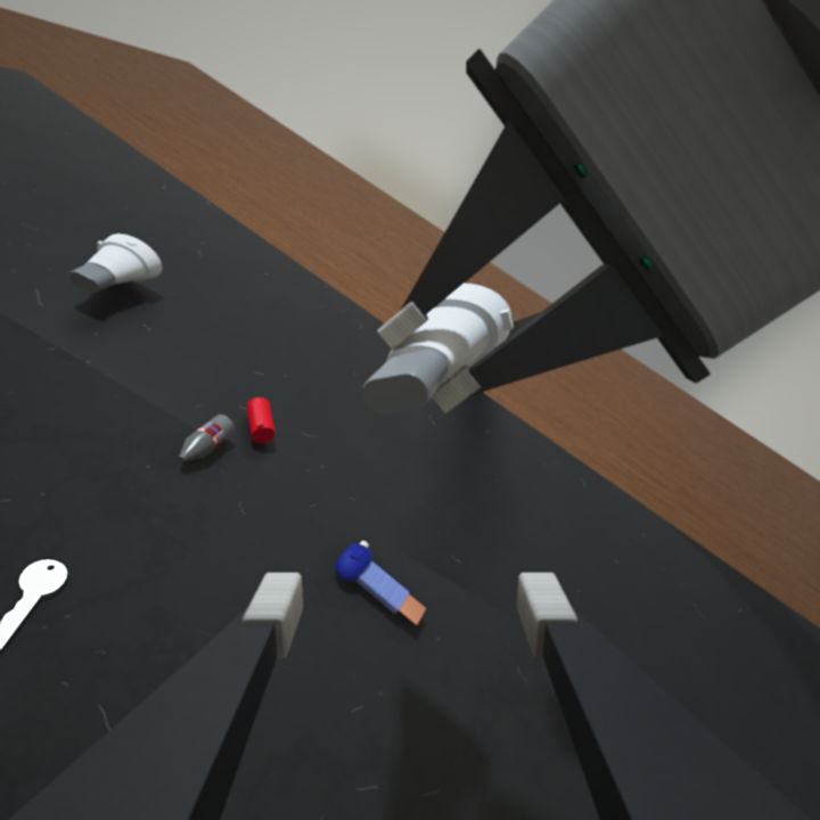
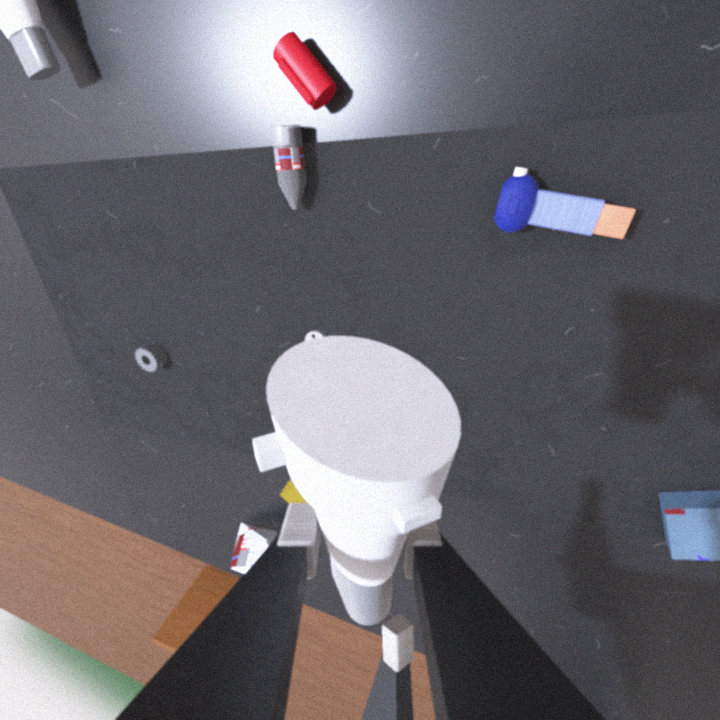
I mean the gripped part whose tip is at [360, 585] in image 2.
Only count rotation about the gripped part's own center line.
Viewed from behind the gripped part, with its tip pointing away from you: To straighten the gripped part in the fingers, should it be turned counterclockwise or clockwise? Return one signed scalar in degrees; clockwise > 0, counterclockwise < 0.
23.8
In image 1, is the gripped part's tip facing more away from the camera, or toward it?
toward
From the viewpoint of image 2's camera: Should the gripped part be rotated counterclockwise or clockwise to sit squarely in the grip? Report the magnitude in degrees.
clockwise, 23.8°
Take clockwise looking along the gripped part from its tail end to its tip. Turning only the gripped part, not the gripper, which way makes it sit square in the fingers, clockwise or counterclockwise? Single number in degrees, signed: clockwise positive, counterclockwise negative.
23.8
